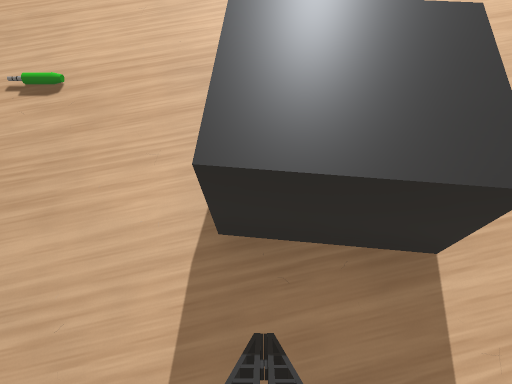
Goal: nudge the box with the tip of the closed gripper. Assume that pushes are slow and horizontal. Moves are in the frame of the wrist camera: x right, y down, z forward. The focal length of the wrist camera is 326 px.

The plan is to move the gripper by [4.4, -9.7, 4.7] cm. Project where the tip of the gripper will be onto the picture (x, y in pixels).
[332, 148]

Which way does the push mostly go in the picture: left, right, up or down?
up

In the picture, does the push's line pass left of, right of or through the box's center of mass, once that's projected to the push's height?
Through it

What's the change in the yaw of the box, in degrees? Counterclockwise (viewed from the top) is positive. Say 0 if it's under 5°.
0
